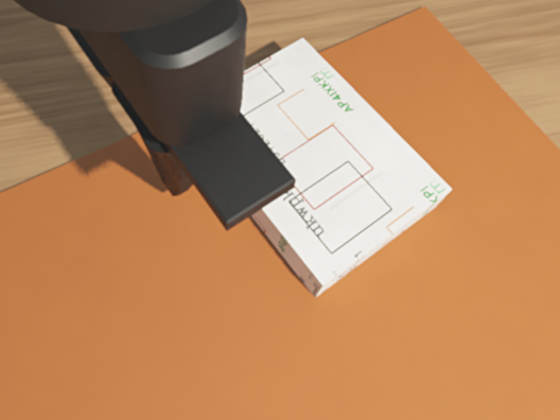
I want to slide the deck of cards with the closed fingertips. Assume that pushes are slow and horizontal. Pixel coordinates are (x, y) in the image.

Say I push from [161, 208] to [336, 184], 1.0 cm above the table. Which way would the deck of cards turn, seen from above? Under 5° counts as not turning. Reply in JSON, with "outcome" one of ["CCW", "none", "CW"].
{"outcome": "CCW"}
